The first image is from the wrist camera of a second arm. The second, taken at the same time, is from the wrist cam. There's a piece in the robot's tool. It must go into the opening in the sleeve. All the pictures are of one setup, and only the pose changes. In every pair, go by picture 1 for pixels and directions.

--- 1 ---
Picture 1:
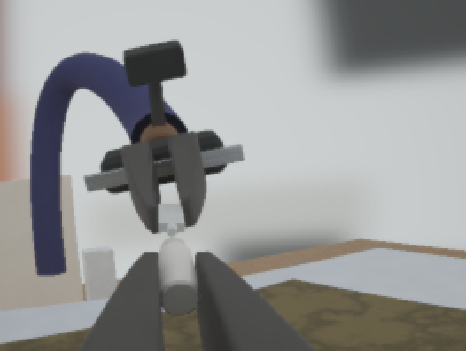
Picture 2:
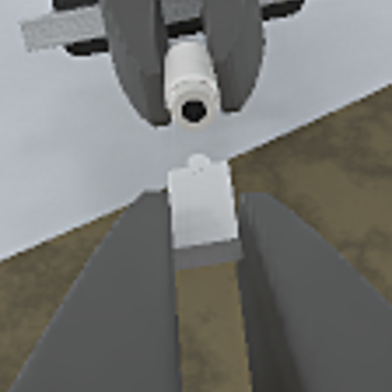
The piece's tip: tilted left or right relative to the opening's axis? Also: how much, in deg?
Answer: left, 1 deg
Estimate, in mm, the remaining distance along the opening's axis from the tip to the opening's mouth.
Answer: 26.1 mm

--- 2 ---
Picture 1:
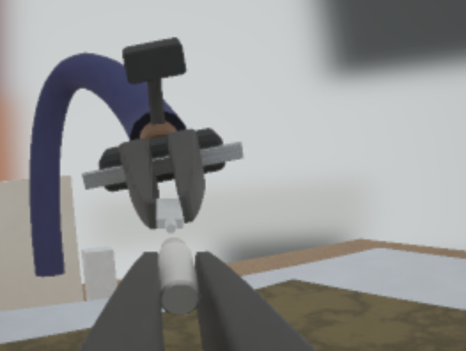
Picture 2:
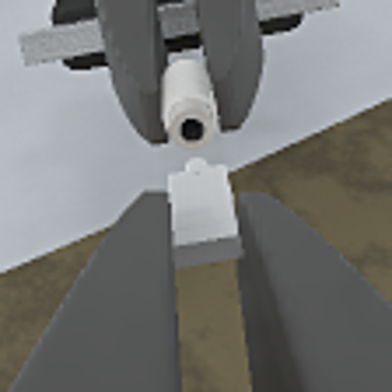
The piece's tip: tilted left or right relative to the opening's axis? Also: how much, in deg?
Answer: 0 deg
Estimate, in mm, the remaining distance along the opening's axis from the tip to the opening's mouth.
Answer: 23.4 mm

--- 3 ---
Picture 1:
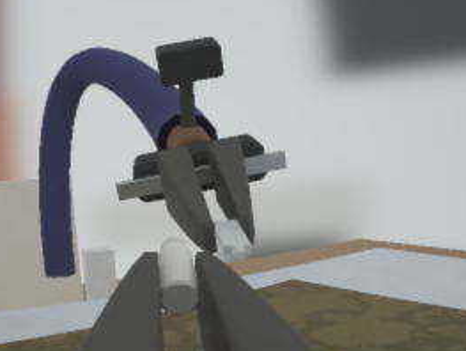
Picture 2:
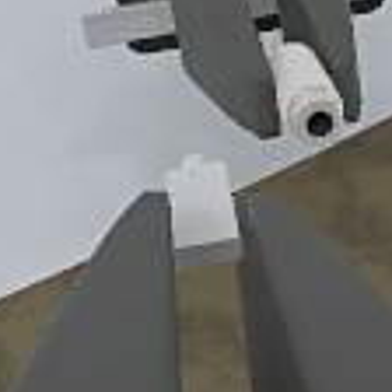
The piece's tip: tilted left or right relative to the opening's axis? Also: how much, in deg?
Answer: right, 1 deg
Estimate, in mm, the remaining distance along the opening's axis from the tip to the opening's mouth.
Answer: 0.2 mm

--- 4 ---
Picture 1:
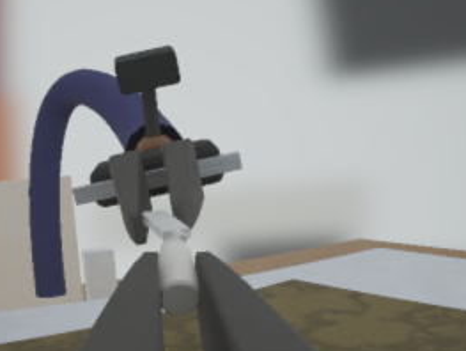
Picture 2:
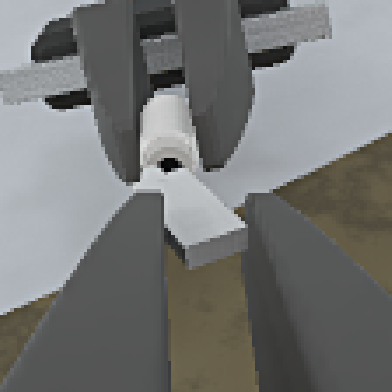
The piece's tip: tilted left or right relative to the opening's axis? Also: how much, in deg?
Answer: right, 19 deg
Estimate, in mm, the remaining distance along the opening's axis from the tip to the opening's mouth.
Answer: 6.1 mm

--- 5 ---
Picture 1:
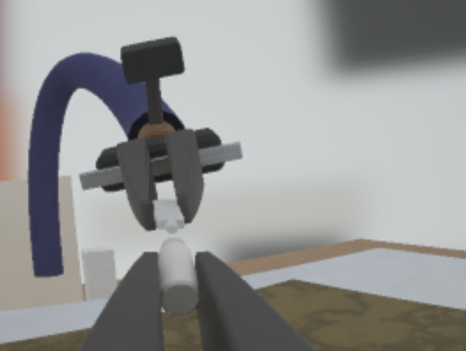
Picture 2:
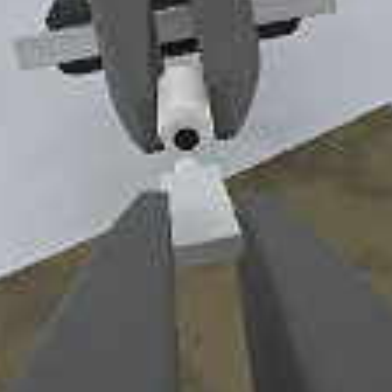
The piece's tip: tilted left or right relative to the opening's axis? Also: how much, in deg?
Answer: right, 4 deg
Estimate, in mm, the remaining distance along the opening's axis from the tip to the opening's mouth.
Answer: 19.8 mm
